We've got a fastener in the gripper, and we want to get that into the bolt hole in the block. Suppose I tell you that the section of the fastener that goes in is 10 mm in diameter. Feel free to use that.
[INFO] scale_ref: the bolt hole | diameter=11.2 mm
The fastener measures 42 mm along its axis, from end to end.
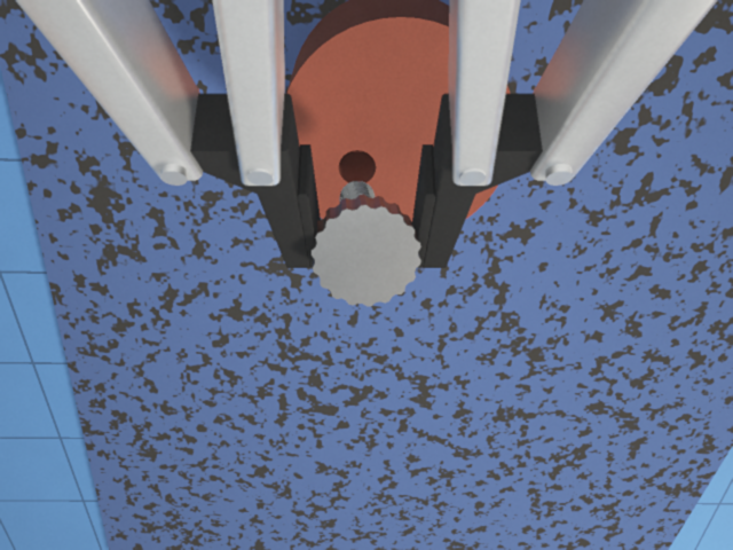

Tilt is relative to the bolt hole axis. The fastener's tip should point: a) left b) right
b
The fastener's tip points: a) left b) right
a
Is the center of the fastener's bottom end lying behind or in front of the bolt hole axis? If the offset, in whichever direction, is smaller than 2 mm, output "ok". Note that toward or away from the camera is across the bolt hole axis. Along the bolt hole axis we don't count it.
ok
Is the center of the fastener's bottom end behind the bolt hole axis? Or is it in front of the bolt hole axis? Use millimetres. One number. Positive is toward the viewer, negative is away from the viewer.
-1.5
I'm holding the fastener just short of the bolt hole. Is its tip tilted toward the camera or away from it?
Away from the camera.
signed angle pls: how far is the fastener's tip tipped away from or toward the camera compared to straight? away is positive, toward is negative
+9.1°
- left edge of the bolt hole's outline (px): (338, 167)
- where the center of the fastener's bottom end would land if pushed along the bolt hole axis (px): (357, 172)
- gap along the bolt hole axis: 16.2 mm
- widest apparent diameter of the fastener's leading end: 35 px
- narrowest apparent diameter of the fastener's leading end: 33 px
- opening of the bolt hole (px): (357, 167)
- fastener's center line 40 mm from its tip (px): (366, 254)
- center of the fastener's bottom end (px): (356, 197)
